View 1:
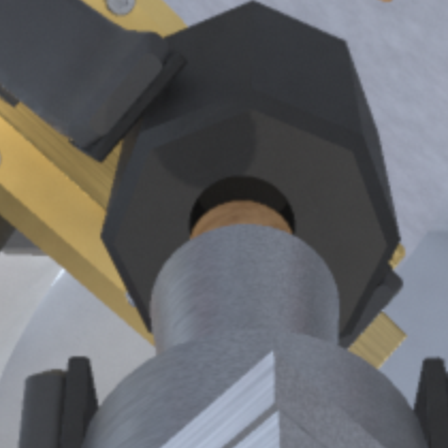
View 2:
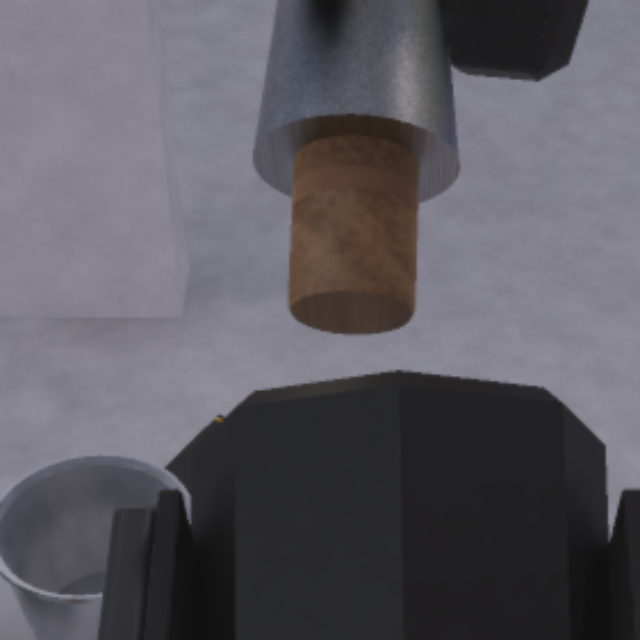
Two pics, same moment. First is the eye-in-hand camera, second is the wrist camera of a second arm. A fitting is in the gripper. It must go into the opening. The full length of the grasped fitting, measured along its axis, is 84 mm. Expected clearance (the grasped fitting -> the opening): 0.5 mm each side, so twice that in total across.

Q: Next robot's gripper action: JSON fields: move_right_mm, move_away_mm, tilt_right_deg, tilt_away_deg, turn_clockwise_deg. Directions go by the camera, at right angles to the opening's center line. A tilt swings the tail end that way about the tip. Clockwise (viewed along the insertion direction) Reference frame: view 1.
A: {"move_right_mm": 0.0, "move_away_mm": 2.3, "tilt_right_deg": -2, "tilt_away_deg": -2, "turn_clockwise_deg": 0}
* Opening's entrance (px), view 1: [242, 226]
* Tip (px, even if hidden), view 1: [241, 248]
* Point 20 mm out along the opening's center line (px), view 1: [239, 310]
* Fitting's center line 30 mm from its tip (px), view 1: [250, 409]
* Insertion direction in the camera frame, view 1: [0.00, -0.58, 0.81]
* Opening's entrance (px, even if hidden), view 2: [371, 432]
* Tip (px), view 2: [351, 313]
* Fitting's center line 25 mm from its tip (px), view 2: [360, 38]
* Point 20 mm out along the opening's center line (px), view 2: [368, 201]
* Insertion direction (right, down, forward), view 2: [0.02, 0.99, -0.15]
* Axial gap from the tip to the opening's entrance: 10.8 mm
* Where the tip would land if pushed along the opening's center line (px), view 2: [352, 437]
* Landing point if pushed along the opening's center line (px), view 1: [242, 206]
